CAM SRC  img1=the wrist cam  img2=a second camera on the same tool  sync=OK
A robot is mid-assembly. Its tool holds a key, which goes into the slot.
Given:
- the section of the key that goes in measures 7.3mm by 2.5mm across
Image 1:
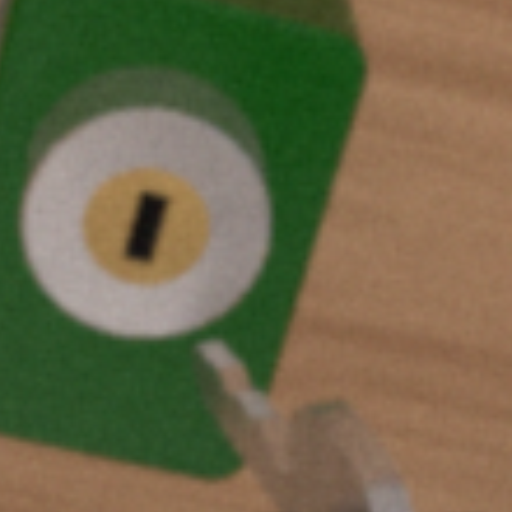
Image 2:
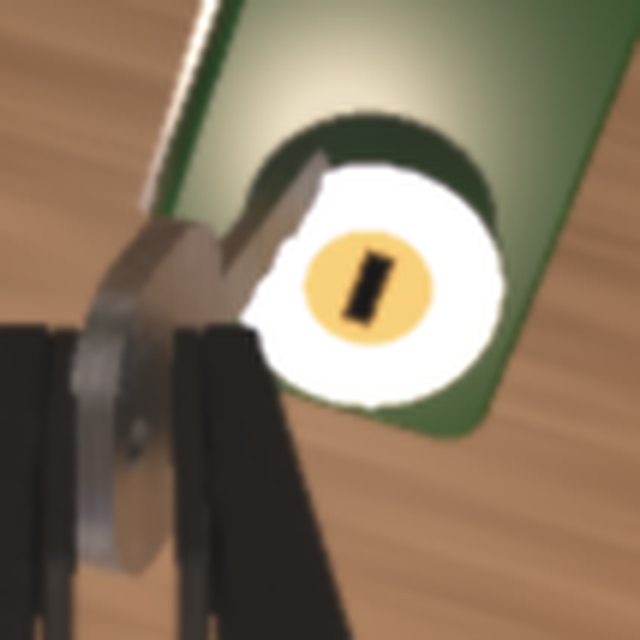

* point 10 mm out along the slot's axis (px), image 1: [146, 266]
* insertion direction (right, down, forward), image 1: [-0.09, -0.41, 0.91]
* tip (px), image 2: [314, 170]
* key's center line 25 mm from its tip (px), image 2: [231, 283]
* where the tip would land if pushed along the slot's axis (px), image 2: [315, 158]
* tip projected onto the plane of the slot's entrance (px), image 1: [202, 342]
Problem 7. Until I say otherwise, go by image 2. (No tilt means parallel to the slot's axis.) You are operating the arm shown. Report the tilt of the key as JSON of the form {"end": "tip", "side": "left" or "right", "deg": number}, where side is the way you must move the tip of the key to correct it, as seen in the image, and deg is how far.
{"end": "tip", "side": "left", "deg": 15}
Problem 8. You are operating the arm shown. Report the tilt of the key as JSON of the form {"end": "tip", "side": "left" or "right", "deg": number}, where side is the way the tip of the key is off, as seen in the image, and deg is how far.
{"end": "tip", "side": "right", "deg": 15}
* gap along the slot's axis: 3 mm
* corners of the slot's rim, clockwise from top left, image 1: [140, 189], [170, 196], [151, 264], [121, 257]
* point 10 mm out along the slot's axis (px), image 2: [367, 335]
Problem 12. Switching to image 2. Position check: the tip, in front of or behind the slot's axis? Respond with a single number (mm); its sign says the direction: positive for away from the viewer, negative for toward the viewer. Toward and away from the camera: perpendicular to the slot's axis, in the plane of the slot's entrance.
-13
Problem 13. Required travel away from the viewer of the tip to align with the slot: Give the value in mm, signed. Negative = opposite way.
13
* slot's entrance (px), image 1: [146, 227]
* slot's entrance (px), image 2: [368, 288]
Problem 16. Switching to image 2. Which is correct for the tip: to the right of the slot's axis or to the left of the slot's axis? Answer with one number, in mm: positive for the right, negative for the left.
-5
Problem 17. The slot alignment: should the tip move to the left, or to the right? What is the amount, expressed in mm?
right, 5 mm
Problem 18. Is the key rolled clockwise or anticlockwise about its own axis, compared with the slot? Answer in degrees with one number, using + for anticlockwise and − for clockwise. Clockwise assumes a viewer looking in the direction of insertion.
17
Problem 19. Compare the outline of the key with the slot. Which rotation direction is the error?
Counterclockwise
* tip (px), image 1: [203, 353]
